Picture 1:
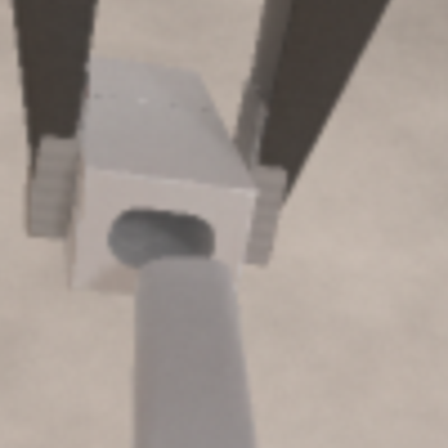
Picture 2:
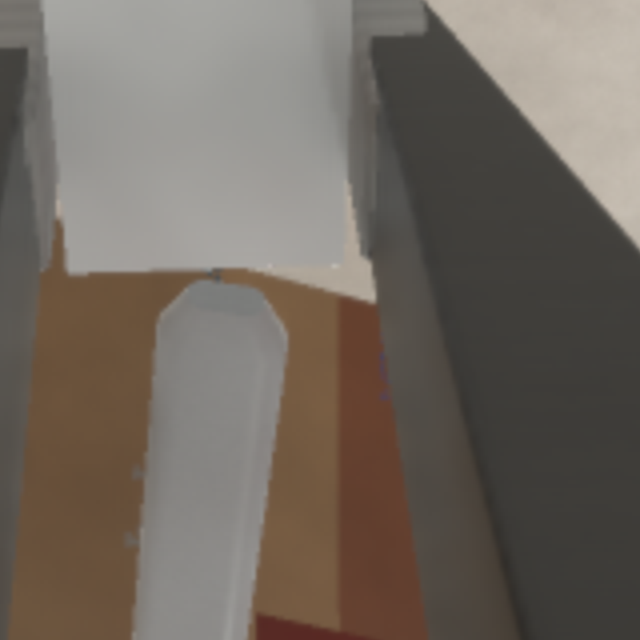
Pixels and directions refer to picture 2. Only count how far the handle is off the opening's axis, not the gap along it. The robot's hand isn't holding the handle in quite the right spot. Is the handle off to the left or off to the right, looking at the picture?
It's off to the right.

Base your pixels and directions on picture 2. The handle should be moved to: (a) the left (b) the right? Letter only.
a

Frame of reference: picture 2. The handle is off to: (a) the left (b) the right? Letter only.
b

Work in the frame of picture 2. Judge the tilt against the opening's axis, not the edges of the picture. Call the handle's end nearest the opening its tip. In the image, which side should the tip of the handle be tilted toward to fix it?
Left
